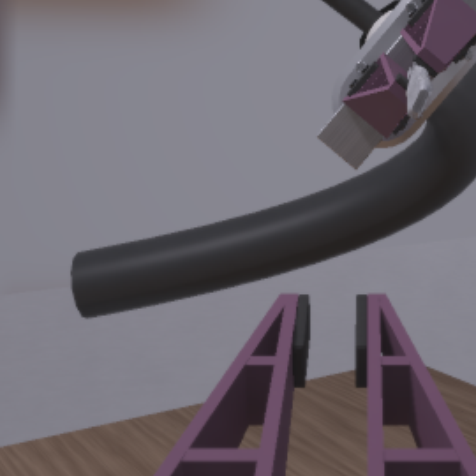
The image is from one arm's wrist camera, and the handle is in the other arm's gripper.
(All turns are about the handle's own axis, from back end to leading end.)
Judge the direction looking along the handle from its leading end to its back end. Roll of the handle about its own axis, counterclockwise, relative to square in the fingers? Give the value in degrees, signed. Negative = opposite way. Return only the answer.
16
